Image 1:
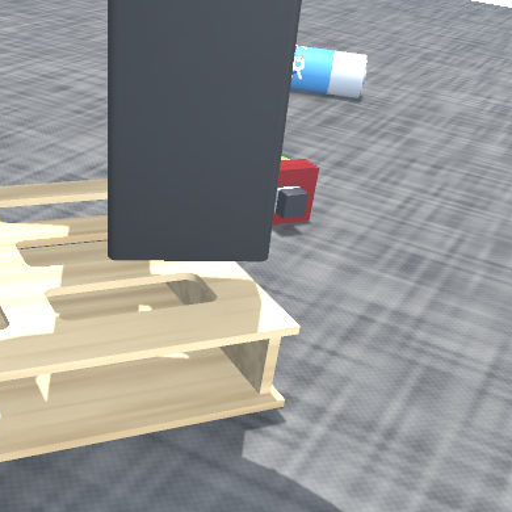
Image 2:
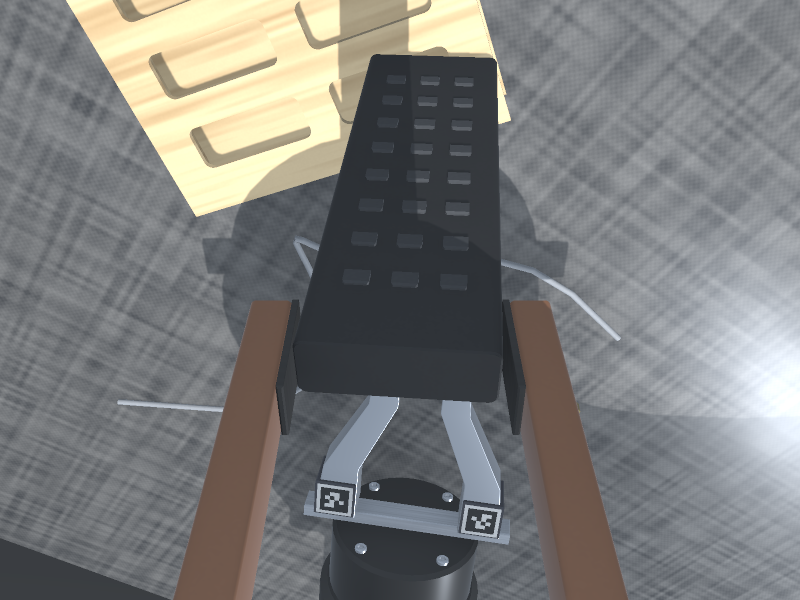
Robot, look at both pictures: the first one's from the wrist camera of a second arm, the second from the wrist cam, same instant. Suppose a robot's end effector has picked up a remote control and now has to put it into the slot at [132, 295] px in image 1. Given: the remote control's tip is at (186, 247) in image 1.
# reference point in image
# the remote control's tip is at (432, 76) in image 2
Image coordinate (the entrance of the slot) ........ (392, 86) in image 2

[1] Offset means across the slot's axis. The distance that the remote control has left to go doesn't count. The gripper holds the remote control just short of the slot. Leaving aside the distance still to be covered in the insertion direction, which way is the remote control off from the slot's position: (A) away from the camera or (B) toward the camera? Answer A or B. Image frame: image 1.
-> A

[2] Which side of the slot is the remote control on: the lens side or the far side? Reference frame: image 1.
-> the far side

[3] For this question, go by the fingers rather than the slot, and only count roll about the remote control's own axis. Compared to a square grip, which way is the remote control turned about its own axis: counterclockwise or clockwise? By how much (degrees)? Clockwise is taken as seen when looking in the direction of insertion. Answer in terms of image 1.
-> 0 deg

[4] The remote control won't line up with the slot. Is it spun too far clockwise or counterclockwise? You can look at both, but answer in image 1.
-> It's spun 20° too far clockwise.

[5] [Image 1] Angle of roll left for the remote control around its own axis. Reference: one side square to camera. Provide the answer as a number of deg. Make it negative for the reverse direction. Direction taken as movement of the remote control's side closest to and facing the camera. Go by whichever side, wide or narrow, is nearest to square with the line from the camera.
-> -6

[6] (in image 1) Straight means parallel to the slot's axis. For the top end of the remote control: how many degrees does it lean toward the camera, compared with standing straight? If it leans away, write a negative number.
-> +3°

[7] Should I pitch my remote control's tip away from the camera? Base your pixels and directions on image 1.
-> No.
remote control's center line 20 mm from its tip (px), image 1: (192, 165)
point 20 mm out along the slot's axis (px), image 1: (138, 213)
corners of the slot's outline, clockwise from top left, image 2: (325, 83), (445, 43), (459, 89), (344, 126)
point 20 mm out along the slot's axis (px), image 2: (389, 114)
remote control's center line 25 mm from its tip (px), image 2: (427, 117)
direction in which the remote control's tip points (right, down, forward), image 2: [0.08, -0.66, 0.75]
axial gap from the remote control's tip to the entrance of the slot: 9 mm
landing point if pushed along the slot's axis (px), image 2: (433, 64)
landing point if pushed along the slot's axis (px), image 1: (182, 283)
